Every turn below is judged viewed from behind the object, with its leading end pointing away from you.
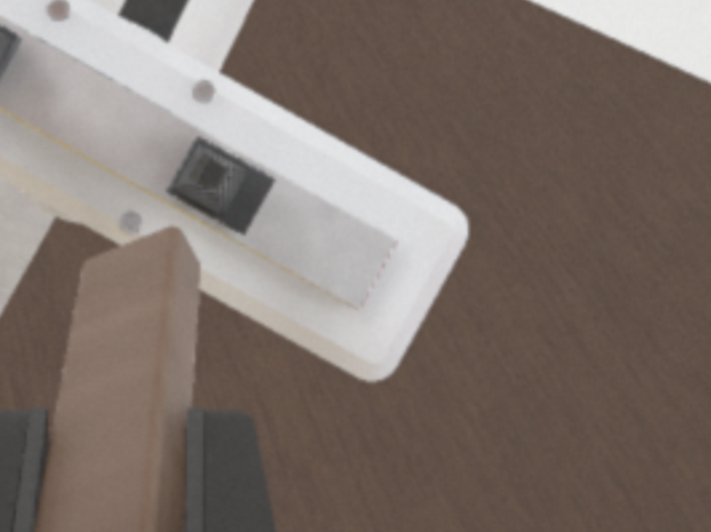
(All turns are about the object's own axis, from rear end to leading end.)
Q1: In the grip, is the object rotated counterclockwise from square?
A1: Yes
